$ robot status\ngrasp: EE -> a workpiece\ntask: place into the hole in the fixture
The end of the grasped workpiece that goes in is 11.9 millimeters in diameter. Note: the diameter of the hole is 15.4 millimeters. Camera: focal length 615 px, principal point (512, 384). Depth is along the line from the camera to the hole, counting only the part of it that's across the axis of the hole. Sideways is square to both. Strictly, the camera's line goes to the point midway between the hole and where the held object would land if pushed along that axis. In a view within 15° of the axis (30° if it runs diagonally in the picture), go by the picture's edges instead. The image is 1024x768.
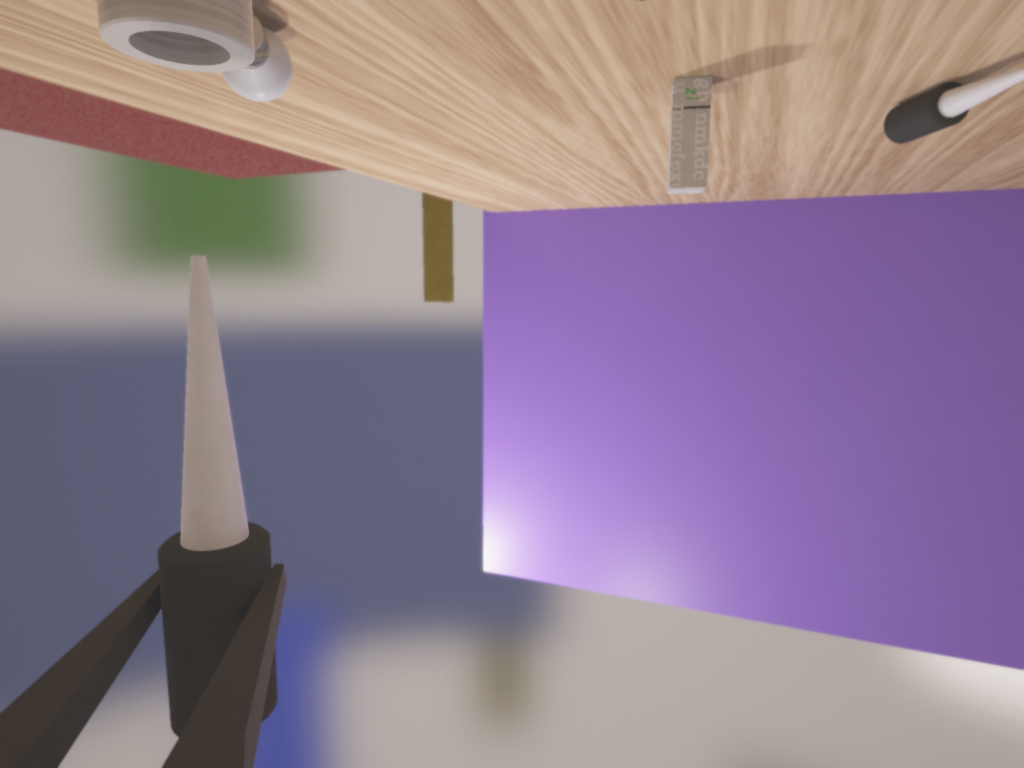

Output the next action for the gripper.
It's lined up and straight, so push it straight in.
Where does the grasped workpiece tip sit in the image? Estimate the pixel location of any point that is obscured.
(198, 256)
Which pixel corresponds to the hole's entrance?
(181, 49)
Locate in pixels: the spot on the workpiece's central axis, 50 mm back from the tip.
(214, 521)
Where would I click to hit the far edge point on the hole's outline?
(182, 63)
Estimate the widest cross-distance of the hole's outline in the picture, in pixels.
104 px
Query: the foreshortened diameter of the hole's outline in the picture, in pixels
30 px
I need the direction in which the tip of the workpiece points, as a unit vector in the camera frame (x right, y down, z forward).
[0.01, -0.99, -0.15]
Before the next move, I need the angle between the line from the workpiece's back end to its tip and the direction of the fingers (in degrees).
75°
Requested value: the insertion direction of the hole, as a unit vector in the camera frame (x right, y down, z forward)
[0.00, -0.99, -0.15]
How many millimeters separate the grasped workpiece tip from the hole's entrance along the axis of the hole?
34 mm
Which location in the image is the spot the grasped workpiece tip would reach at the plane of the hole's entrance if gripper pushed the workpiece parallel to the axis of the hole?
(183, 51)
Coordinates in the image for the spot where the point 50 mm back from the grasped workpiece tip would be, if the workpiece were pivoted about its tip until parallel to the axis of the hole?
(217, 521)
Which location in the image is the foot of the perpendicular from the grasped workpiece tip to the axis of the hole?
(196, 255)
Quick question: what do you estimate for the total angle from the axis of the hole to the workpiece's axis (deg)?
1°
